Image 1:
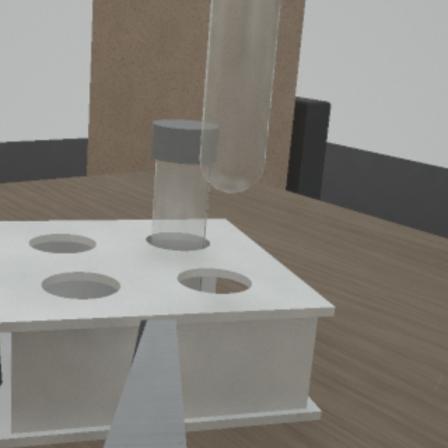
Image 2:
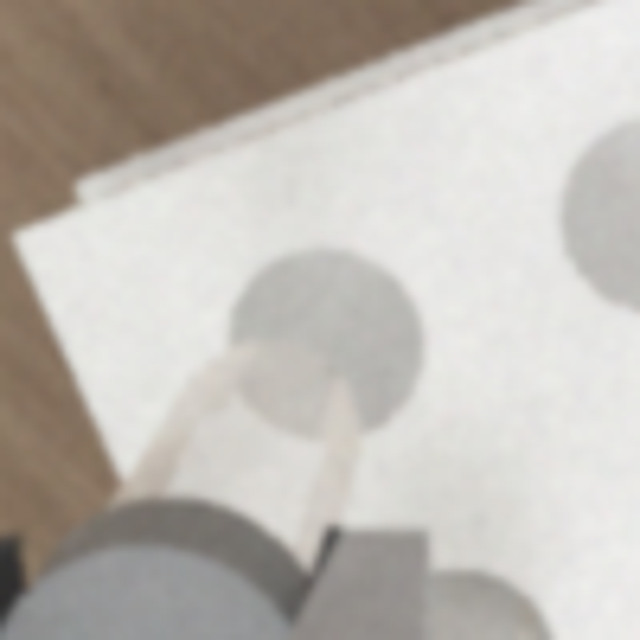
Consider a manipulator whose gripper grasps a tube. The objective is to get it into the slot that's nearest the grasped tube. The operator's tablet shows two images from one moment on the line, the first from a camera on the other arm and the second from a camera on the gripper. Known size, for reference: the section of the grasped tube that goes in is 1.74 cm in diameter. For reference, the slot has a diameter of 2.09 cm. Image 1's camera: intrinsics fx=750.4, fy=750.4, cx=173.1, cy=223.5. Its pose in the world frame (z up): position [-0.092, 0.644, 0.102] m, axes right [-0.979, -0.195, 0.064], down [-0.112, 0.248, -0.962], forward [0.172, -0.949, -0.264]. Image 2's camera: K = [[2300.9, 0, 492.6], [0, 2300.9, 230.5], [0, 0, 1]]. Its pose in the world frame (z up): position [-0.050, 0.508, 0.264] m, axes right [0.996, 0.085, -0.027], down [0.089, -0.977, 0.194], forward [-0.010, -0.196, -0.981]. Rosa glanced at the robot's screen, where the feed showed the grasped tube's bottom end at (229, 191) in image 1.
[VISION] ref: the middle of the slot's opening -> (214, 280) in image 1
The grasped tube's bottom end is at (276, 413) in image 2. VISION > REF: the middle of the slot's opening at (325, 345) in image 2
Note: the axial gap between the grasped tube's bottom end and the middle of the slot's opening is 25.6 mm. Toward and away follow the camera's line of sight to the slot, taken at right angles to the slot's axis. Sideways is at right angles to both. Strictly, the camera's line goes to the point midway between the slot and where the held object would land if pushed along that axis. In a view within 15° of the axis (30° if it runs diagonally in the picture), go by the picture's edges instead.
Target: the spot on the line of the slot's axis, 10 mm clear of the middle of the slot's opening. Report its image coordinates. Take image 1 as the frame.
(217, 246)
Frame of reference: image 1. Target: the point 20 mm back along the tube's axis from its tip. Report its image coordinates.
(236, 116)
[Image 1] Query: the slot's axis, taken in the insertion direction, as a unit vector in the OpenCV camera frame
[-0.06, 0.96, 0.26]
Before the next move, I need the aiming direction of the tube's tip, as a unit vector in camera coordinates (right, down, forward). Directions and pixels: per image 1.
[-0.06, 0.96, 0.26]
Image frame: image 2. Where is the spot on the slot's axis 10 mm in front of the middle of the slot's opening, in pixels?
(315, 370)
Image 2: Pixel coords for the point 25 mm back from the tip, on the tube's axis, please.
(239, 495)
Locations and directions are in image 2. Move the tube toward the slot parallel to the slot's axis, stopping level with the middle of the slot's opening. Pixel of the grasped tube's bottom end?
(305, 346)
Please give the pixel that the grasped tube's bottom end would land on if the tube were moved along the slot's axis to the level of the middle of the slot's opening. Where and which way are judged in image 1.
(221, 281)
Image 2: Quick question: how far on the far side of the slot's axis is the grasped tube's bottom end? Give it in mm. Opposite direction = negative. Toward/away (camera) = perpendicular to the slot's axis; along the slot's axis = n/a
0.9
